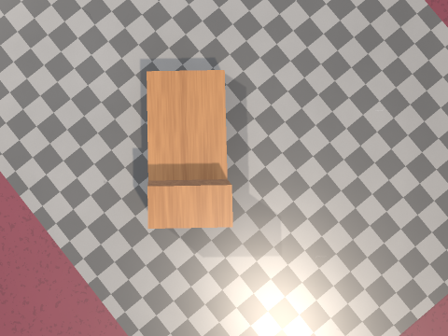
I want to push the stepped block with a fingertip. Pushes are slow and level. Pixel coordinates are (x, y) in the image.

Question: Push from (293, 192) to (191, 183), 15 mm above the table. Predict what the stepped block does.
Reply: It slides, and turns clockwise by about 30° (seen from above).
